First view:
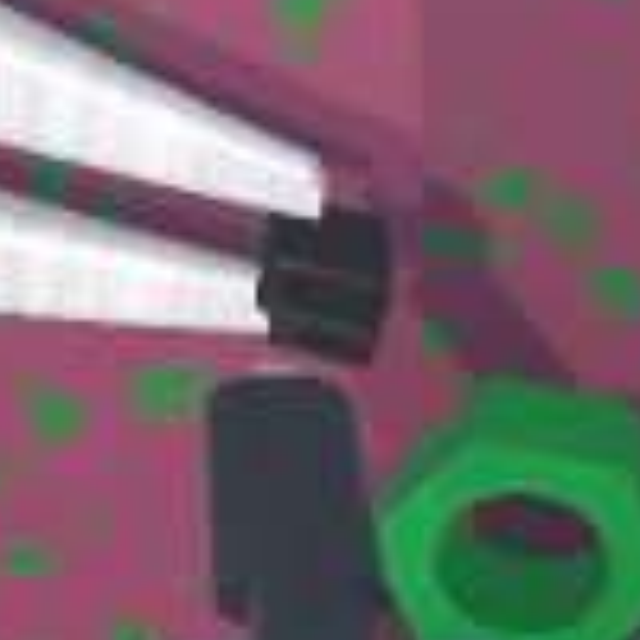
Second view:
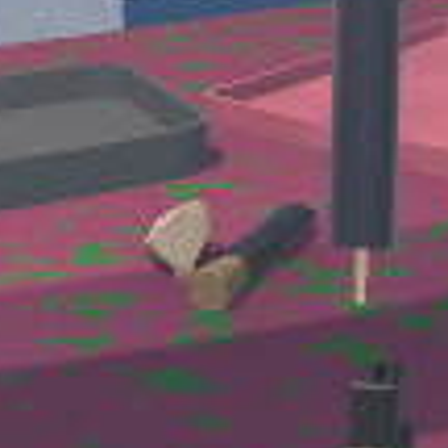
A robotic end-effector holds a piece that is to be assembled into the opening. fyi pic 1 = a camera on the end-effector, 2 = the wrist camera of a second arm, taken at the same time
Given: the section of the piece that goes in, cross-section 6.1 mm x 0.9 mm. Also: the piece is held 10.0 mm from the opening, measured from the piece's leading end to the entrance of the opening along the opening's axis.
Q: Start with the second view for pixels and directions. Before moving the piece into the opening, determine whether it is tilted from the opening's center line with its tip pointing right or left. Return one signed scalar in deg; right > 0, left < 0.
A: -1
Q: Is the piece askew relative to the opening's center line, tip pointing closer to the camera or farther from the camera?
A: closer
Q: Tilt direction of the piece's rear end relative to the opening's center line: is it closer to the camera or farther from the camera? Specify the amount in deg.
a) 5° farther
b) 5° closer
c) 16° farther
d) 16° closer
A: a
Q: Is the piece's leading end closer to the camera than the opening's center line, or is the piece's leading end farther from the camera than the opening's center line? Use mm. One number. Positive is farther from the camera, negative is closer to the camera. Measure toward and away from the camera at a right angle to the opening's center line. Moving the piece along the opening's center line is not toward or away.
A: -5.2
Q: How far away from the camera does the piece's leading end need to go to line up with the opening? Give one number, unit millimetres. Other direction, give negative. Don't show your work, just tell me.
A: 5.2
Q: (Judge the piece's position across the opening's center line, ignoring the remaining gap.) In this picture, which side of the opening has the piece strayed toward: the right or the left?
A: It has strayed toward the left.
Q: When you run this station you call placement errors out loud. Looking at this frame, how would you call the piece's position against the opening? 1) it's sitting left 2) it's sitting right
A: 1
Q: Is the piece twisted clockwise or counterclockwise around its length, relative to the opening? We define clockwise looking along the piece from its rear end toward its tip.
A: counterclockwise
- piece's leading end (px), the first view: (275, 365)
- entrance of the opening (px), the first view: (324, 340)
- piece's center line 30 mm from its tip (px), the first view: (297, 564)
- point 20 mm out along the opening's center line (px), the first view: (323, 452)
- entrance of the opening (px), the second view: (379, 372)
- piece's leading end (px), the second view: (358, 302)
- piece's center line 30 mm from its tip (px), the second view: (367, 43)
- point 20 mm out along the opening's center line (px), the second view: (382, 210)
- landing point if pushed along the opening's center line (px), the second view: (357, 384)
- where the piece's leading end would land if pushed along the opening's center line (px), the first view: (278, 313)
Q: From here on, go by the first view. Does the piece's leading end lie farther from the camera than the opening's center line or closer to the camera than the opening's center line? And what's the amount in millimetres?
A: closer, 3.2 mm
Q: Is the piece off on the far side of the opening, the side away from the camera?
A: No
